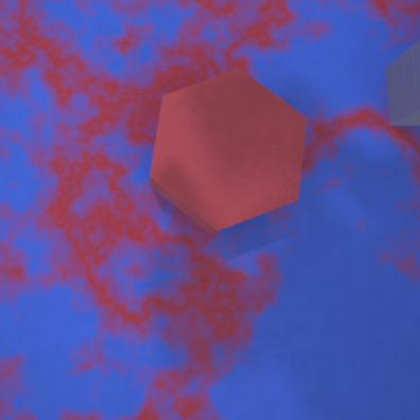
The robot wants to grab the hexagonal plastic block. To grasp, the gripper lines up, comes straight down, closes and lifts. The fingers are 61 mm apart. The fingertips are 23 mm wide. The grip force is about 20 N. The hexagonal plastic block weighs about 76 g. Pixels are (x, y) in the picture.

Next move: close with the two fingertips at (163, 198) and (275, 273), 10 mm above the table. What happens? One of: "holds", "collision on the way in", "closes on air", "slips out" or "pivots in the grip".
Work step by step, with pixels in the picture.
Way in: a finger hits the hexagonal plastic block at (168, 163).
Answer: collision on the way in
